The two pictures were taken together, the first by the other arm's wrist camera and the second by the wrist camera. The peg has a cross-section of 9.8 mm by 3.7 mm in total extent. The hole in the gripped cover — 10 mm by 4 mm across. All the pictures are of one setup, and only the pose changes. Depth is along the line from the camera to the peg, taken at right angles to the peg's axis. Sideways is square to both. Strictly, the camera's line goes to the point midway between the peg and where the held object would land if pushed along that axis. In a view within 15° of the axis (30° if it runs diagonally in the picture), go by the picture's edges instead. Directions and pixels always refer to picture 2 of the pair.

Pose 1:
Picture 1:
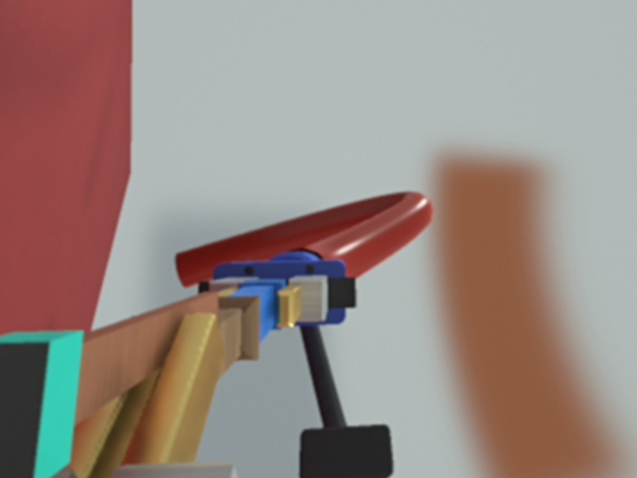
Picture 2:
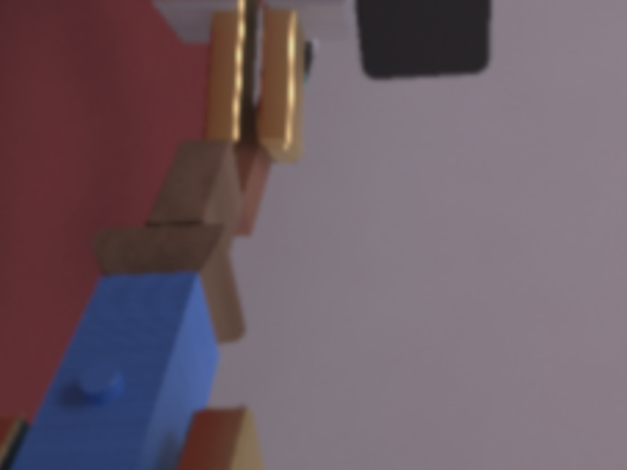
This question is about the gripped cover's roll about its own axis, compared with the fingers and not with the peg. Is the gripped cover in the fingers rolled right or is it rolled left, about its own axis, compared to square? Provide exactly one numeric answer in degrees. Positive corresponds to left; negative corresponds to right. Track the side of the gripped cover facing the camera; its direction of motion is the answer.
0

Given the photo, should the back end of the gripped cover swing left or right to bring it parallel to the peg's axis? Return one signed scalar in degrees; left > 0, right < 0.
1

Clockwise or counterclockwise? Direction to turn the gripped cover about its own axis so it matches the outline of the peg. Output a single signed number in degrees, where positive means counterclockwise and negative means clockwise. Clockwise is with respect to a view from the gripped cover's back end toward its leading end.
0

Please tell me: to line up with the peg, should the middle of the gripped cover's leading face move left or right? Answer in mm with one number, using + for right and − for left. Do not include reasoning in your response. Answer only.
6
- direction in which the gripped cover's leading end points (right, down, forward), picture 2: [-0.07, -0.55, 0.83]
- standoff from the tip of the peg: 2 mm

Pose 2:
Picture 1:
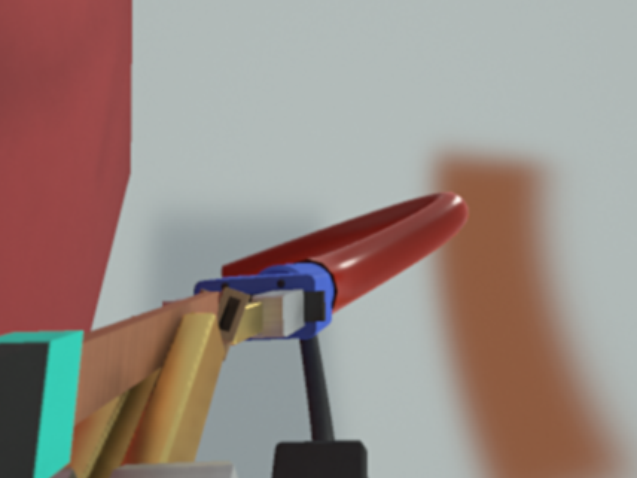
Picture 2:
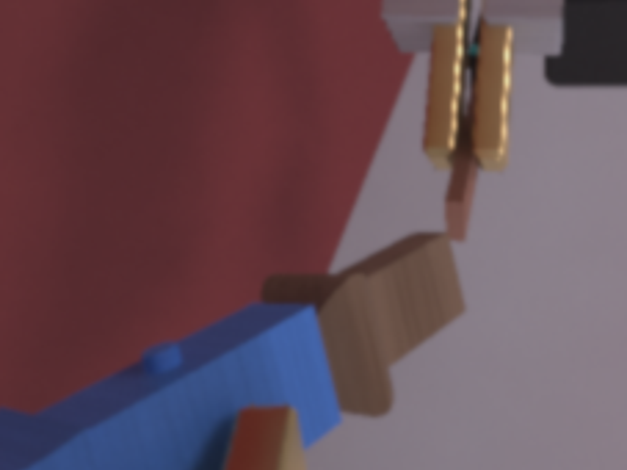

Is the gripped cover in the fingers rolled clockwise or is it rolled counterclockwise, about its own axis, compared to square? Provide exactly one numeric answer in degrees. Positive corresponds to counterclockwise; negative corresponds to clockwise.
15

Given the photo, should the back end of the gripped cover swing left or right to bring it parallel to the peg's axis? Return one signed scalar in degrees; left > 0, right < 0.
-30

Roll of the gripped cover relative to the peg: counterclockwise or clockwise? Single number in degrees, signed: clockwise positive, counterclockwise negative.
-19

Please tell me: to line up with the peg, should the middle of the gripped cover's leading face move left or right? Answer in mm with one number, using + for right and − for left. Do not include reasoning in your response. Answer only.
1
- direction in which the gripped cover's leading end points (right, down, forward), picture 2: [0.56, -0.22, 0.80]
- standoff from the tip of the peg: 18 mm

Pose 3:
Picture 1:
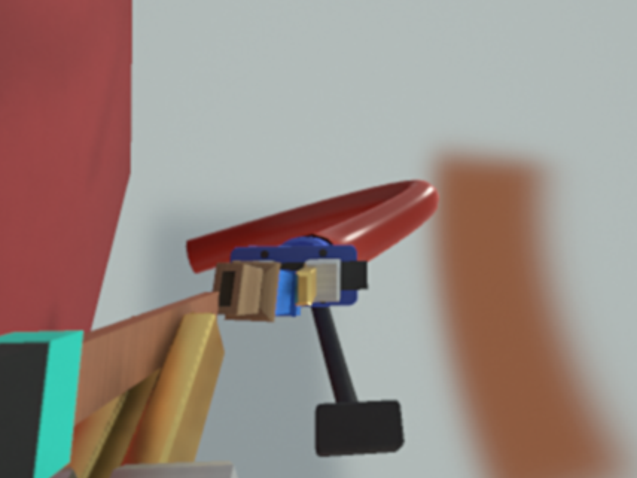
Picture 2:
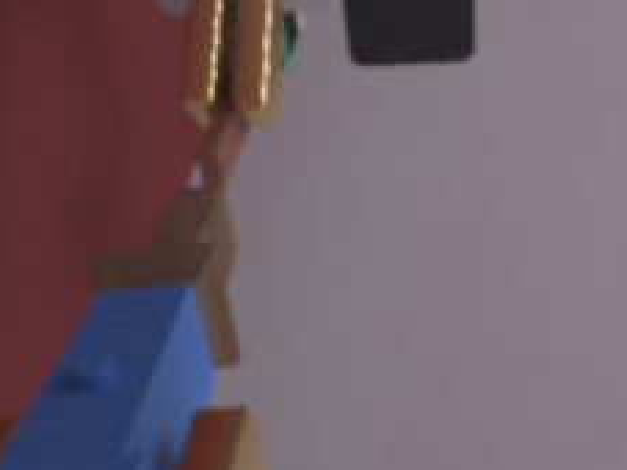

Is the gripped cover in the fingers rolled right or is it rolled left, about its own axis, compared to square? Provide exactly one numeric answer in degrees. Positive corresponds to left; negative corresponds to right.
4

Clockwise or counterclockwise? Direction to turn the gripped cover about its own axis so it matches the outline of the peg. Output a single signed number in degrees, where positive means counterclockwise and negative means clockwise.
-4

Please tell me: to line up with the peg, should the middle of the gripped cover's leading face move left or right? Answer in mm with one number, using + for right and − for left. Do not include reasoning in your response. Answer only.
-3
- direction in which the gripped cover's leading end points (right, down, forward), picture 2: [-0.10, -0.38, 0.92]
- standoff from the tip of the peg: 10 mm
